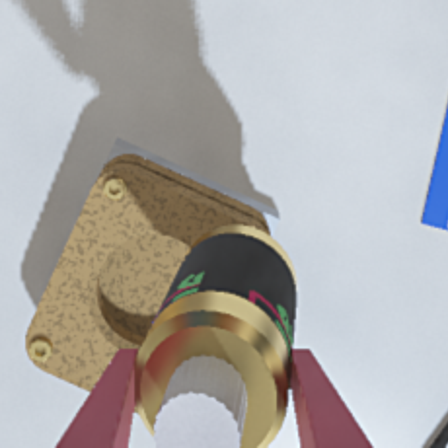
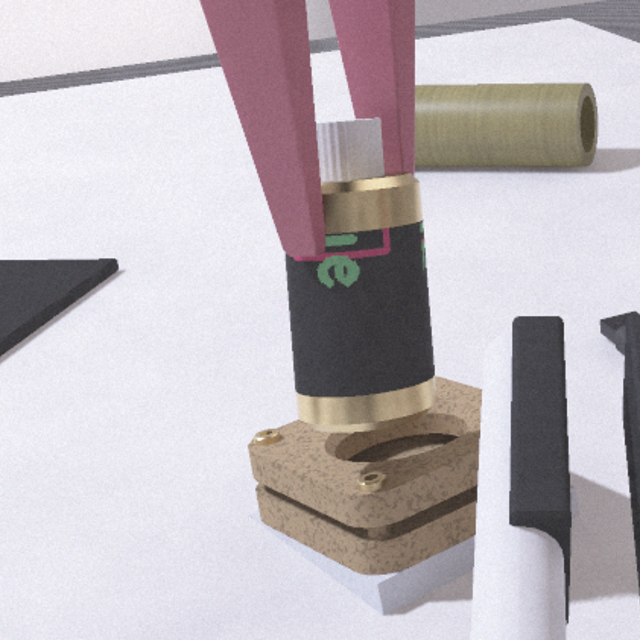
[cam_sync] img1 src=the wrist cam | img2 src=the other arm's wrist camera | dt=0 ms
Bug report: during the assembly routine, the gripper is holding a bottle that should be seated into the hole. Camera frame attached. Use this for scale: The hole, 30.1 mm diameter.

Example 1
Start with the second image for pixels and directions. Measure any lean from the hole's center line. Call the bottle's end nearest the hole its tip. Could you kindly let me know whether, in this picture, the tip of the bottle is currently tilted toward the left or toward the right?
The tip is tilted toward the left.

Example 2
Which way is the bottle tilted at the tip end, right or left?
Left

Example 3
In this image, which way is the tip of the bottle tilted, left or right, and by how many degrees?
Left, 5.1 degrees

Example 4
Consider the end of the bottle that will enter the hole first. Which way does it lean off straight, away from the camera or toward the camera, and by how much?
Toward the camera, 6.6°

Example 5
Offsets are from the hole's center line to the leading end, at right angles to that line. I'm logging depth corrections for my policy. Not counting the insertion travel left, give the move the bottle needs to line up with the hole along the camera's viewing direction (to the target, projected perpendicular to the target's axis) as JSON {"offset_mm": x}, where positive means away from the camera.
{"offset_mm": 23}

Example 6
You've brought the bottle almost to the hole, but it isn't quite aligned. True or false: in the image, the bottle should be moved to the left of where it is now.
False

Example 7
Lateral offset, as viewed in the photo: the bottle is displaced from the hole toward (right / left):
Left
